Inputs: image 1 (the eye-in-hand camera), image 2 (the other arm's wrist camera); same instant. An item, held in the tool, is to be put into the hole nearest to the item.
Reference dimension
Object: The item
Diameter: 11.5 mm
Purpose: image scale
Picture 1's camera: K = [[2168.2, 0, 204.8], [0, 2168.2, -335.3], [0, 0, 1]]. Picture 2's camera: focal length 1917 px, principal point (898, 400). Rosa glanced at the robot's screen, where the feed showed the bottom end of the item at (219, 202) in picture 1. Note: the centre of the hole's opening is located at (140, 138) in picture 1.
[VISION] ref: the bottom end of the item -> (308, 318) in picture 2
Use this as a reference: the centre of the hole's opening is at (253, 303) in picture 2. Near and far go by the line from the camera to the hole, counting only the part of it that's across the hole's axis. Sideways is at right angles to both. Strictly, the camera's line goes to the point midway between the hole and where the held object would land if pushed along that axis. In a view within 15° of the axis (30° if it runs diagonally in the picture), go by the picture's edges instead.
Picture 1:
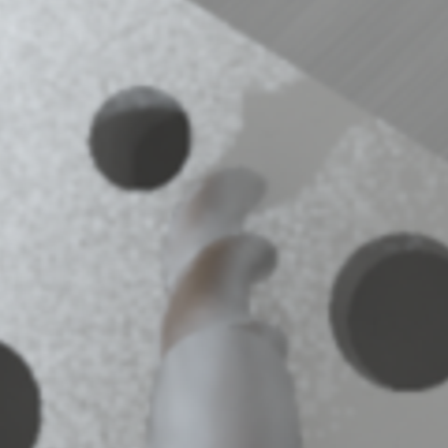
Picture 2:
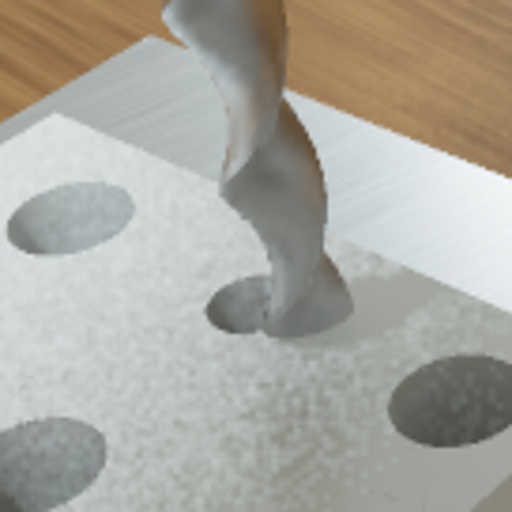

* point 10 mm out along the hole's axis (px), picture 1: (125, 128)
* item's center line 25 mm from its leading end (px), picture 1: (220, 261)
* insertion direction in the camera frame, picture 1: [0.13, 0.32, 0.94]
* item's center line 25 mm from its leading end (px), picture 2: (275, 200)
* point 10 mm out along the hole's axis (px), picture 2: (234, 241)
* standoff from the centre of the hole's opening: 3.7 mm
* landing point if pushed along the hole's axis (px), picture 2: (314, 340)
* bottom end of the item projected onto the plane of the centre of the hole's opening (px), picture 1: (223, 205)
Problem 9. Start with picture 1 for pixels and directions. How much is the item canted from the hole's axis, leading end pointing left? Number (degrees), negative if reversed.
7
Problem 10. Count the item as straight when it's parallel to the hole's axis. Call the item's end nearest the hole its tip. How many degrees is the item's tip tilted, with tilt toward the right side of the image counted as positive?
-7°
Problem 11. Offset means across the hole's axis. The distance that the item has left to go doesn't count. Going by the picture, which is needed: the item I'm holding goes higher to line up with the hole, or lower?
higher
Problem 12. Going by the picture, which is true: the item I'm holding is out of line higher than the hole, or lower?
lower
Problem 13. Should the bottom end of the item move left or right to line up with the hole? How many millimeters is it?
9.4 mm left
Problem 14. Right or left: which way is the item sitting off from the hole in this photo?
right
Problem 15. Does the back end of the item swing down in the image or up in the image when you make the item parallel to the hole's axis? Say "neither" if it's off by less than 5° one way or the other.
up
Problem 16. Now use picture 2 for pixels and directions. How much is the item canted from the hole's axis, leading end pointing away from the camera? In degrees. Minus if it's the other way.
19
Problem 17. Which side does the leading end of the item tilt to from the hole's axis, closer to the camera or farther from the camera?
farther
